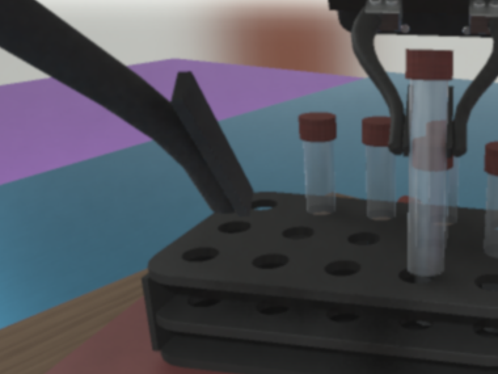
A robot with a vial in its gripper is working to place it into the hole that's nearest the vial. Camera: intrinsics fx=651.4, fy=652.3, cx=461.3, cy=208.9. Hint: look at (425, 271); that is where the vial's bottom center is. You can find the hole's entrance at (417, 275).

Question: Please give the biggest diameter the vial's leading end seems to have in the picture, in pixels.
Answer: 32

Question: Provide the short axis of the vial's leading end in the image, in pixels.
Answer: 11

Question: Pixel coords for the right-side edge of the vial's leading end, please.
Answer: (441, 271)

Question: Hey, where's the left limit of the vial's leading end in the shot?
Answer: (409, 271)

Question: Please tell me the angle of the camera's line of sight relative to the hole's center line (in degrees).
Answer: 63

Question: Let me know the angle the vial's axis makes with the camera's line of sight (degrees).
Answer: 70

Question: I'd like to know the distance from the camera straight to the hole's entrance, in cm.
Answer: 29.3 cm

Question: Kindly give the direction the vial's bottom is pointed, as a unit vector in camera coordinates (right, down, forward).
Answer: [-0.03, 0.97, 0.24]

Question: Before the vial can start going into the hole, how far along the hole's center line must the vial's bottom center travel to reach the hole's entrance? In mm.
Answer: 3.2 mm

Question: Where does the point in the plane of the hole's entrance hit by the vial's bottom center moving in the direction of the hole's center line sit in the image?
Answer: (425, 277)

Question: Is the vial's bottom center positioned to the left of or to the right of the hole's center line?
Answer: Right

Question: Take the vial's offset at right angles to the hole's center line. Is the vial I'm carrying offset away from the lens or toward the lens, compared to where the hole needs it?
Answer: It's offset toward the lens.

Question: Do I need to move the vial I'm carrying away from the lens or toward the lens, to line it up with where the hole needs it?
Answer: I need to move it away from the lens.

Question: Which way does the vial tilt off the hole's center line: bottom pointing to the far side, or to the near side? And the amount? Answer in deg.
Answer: 7 degrees to the near side

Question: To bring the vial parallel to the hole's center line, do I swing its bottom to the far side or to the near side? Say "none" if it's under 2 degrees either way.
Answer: Far side

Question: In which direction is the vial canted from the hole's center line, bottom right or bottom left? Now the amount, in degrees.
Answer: 0 degrees
